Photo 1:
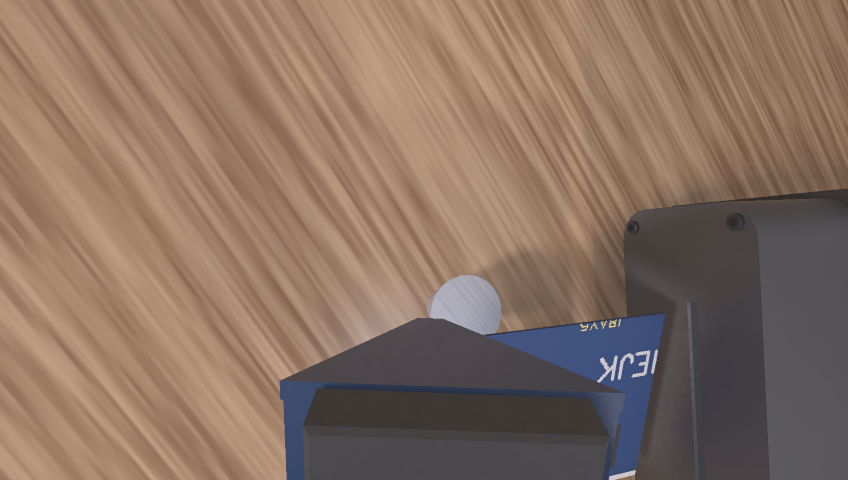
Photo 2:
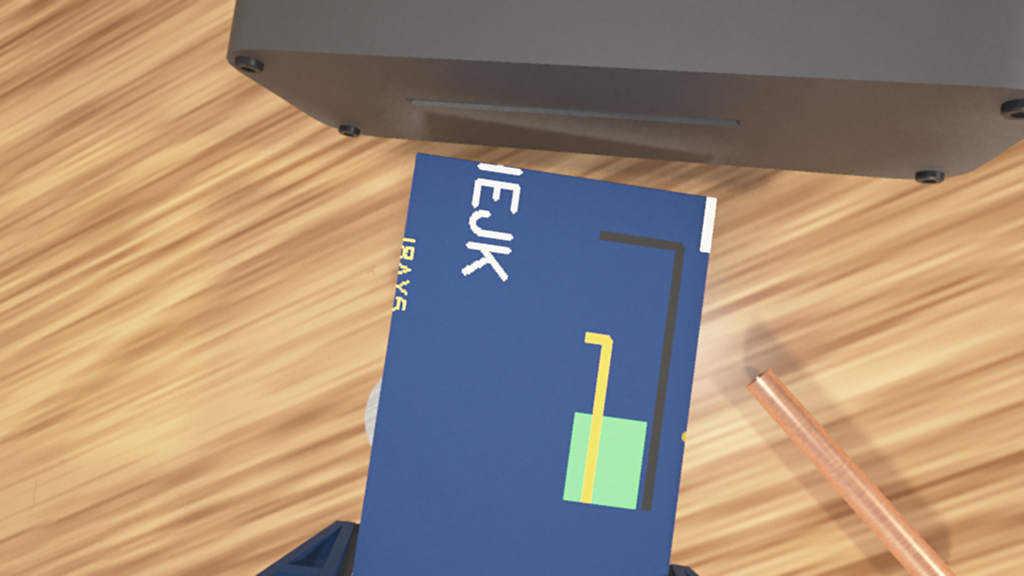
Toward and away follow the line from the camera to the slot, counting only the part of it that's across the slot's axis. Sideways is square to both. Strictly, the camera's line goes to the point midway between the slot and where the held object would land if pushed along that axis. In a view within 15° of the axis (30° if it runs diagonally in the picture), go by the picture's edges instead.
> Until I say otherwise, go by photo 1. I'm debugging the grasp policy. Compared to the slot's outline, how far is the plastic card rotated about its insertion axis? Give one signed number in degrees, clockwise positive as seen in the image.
17°

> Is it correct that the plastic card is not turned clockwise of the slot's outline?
No

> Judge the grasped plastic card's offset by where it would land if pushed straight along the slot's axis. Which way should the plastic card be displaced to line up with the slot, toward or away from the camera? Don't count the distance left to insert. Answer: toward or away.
toward

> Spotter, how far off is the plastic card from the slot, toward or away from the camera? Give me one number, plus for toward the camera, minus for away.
-8.4 mm

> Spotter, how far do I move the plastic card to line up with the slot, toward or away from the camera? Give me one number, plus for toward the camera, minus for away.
+8.4 mm

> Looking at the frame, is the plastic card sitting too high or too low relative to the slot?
Too high

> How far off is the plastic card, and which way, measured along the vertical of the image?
3.3 mm toward the top
